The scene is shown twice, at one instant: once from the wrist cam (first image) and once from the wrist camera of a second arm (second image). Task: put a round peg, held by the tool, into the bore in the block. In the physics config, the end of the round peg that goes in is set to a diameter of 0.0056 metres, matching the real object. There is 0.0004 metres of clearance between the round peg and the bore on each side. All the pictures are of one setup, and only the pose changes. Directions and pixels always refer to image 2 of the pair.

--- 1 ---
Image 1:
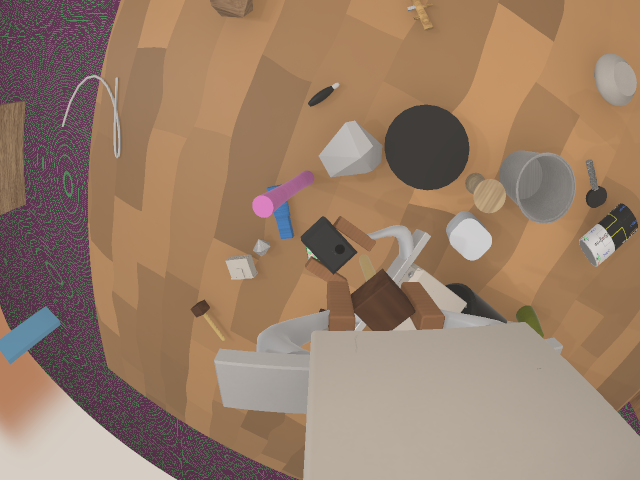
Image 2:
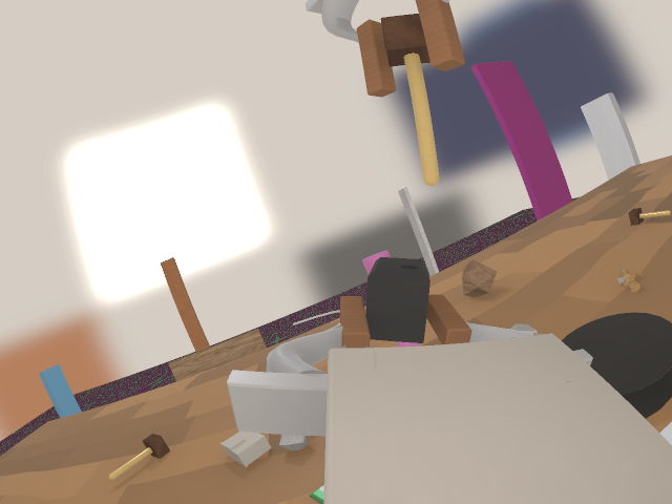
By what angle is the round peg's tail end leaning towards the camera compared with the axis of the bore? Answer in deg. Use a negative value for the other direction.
2
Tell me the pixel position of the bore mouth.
(409, 267)
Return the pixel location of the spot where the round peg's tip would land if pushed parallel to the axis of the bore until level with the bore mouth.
(427, 271)

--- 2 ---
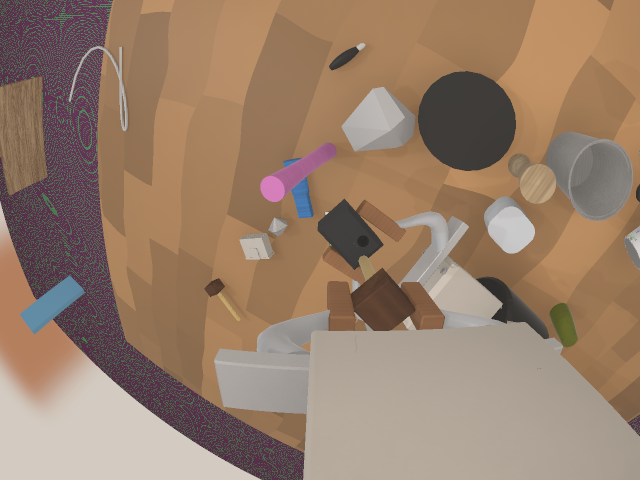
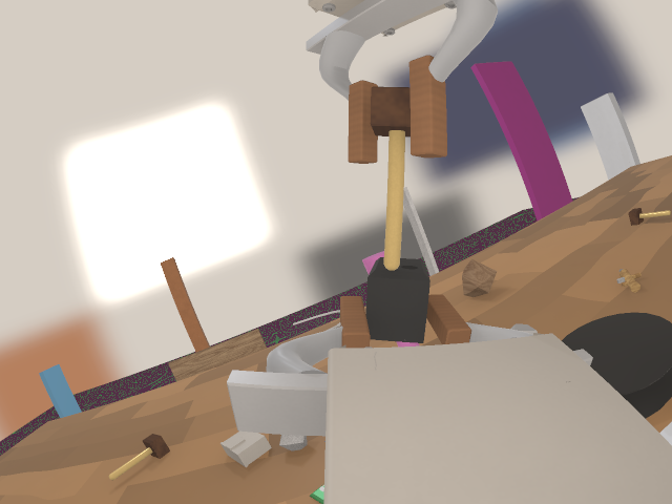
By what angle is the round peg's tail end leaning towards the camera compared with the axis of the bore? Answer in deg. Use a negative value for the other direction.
-1
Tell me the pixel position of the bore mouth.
(409, 267)
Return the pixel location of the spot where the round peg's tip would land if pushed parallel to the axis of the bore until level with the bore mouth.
(391, 270)

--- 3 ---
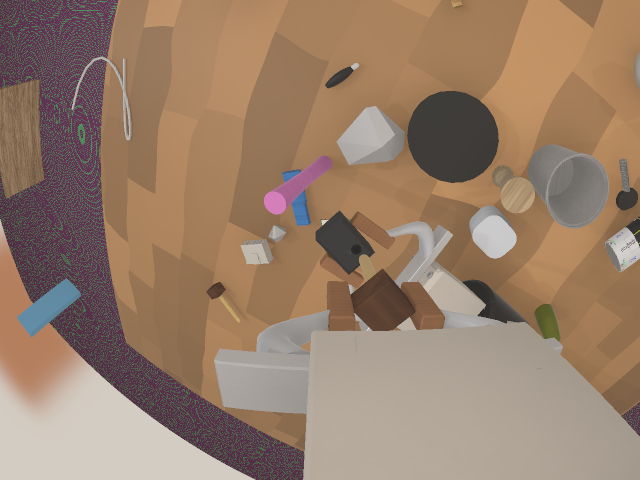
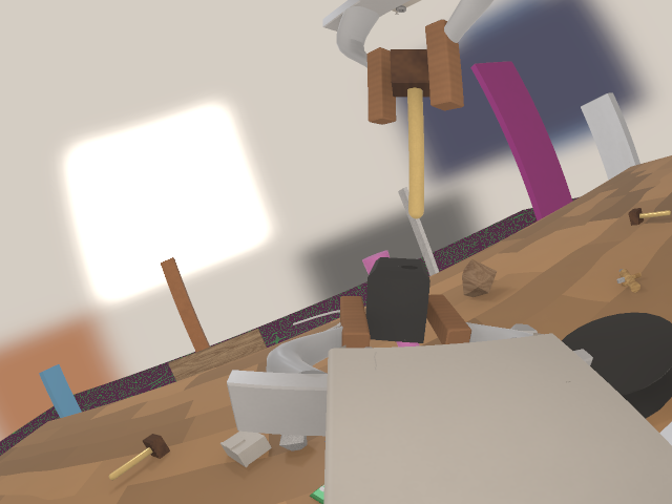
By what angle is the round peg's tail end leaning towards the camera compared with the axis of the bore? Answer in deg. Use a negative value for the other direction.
0
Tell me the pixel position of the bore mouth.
(409, 267)
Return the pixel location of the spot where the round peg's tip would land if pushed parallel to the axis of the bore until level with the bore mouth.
(413, 267)

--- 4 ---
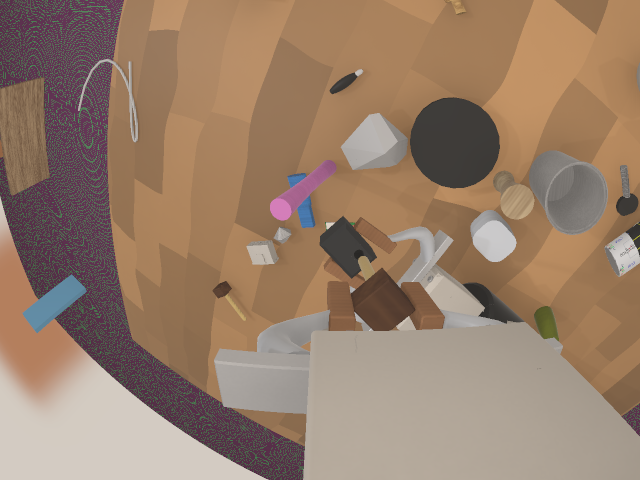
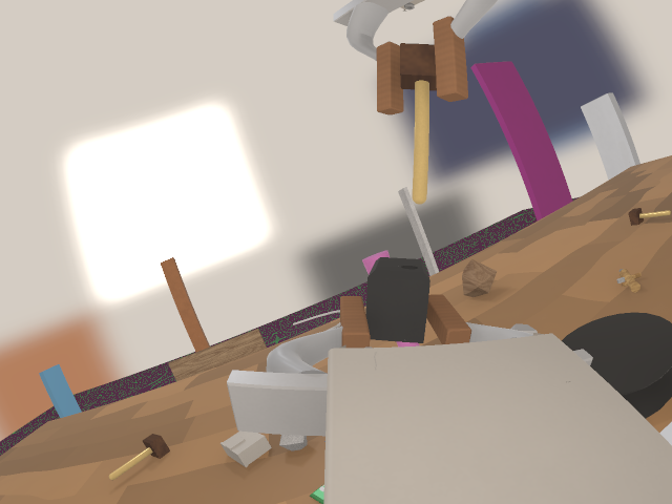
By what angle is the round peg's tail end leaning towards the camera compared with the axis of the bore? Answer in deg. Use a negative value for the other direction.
-1
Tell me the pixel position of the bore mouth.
(409, 267)
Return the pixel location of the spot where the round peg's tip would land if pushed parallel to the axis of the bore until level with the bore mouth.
(415, 265)
